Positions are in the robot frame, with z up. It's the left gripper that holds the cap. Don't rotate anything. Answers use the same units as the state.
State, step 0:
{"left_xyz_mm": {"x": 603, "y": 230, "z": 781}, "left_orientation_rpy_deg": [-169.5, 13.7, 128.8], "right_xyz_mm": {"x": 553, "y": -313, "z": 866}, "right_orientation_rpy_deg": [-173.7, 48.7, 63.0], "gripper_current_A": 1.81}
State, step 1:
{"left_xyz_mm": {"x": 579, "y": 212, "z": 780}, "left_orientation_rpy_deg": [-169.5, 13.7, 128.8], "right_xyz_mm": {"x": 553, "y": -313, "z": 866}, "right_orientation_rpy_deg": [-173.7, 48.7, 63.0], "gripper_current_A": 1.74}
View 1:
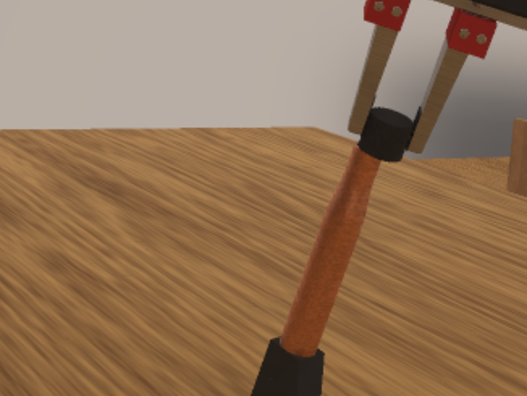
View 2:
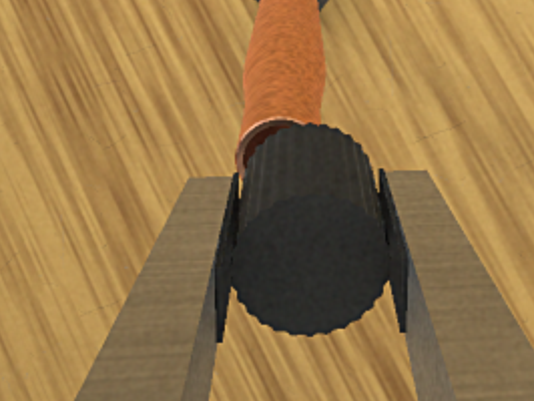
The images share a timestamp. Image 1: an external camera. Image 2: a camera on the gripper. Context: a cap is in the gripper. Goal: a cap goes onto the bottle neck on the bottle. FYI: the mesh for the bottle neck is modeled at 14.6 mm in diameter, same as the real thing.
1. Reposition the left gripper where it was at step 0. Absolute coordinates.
{"x": 603, "y": 230, "z": 781}
